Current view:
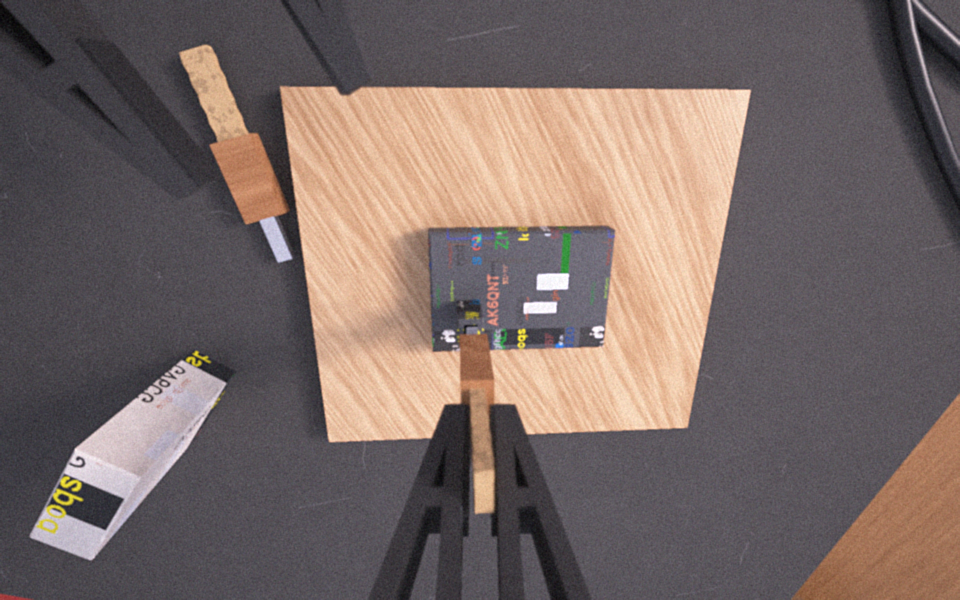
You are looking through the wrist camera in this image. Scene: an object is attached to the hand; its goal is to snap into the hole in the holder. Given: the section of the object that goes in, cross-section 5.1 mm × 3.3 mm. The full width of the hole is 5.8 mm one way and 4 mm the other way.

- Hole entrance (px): [470, 333]
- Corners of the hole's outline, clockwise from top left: [464, 325], [477, 325], [477, 342], [464, 342]
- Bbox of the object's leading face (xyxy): [466, 326, 477, 342]
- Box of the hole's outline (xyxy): [464, 325, 477, 342]
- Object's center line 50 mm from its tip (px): [479, 430]
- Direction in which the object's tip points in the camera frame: [-0.05, -0.31, 0.95]
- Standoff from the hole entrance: 0.8 mm
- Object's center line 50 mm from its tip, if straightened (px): [483, 437]
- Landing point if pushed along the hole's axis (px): [471, 333]
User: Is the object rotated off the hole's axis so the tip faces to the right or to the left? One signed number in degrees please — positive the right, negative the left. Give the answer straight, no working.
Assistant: +1
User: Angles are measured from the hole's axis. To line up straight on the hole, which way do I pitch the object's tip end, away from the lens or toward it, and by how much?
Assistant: Toward the lens, 2°
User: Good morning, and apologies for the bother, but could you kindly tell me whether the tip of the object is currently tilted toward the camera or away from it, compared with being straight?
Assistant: Away
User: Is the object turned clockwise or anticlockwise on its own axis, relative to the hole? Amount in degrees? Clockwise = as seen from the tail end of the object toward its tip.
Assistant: 0°
